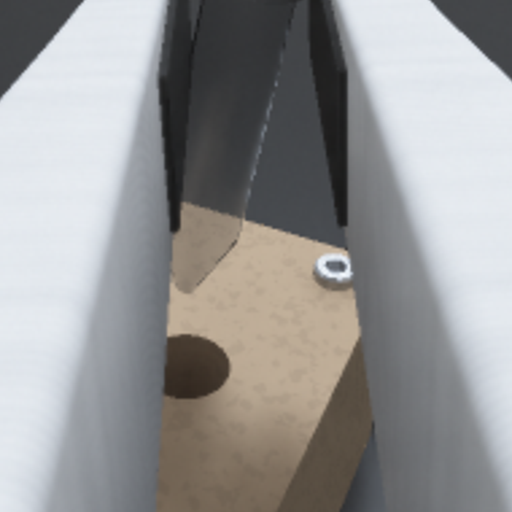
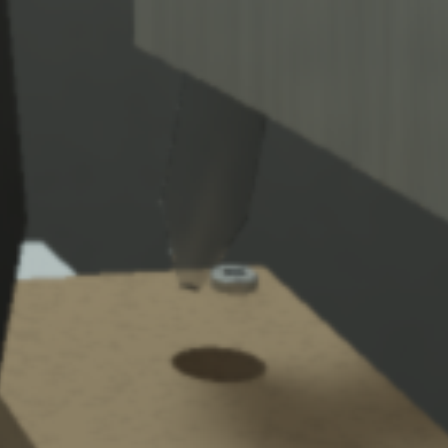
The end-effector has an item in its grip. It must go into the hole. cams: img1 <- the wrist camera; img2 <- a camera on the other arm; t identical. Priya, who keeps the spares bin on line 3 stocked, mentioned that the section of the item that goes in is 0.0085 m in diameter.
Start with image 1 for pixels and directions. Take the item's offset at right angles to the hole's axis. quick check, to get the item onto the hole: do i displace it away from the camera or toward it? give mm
toward the camera, 4.4 mm

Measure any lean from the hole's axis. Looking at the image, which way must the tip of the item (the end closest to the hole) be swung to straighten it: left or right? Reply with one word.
right

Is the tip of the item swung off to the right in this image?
No.
